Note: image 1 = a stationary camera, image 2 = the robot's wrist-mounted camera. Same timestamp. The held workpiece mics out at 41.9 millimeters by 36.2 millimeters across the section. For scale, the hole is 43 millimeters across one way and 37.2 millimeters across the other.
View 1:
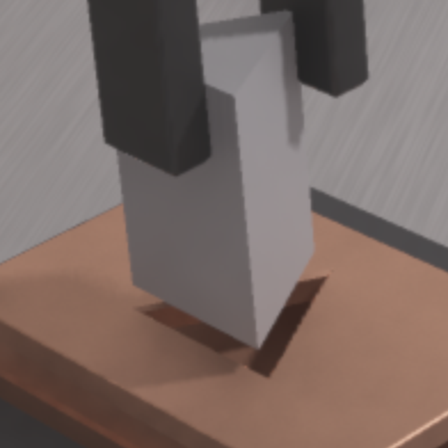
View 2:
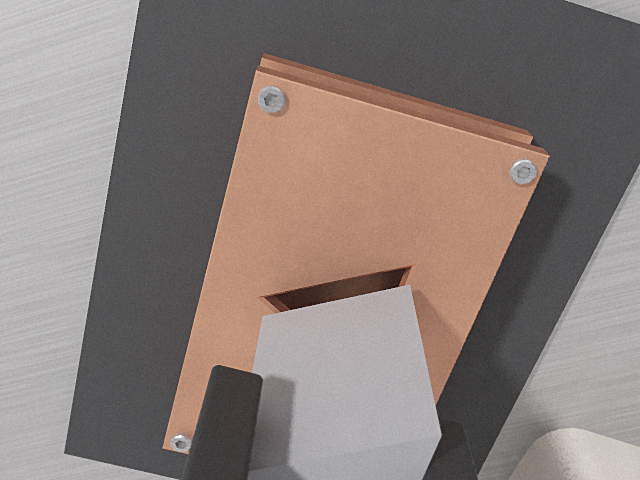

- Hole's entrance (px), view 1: (244, 317)
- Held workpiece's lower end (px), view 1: (235, 294)
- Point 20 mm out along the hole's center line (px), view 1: (235, 239)
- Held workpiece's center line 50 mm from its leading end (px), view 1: (215, 93)
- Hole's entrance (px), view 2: (346, 320)
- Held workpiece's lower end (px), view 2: (345, 336)
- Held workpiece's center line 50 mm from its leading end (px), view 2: (348, 462)
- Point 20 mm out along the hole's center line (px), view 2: (348, 361)
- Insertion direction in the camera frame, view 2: [0.02, -0.43, 0.90]
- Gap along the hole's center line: 5.2 mm
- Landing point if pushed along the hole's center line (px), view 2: (345, 326)
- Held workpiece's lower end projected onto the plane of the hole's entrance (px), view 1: (237, 314)
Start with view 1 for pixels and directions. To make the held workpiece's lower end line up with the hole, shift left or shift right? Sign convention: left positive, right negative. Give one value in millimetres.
-1.5
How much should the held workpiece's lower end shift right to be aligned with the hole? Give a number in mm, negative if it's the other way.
1.5
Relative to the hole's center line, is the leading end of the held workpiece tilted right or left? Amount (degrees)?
Left, 1.1°
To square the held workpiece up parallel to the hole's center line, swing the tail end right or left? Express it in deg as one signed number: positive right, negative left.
-1.1
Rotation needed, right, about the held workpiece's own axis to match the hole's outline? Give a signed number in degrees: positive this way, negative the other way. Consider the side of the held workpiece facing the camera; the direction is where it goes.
-0.6
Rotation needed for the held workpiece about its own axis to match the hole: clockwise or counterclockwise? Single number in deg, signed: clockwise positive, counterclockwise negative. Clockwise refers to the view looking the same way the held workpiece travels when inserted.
0.6
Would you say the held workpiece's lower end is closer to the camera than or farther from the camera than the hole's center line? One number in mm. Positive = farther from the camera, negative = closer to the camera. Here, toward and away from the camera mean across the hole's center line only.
1.7
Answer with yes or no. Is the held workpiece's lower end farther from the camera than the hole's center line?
Yes
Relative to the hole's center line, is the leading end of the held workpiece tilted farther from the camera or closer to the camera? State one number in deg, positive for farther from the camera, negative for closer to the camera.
0.4
